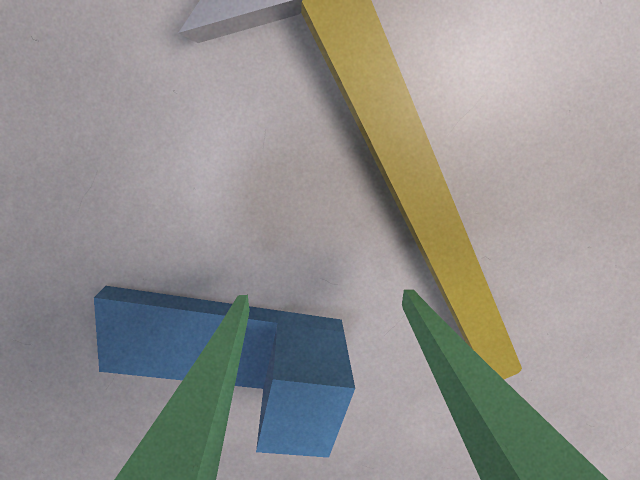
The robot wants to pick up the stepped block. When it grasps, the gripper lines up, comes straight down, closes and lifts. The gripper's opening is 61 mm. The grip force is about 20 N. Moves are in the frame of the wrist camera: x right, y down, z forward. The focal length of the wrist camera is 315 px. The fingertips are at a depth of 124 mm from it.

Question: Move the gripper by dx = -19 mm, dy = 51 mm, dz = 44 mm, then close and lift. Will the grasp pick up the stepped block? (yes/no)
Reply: yes

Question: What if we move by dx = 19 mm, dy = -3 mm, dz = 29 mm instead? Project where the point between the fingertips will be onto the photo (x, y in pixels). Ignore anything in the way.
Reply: (364, 283)
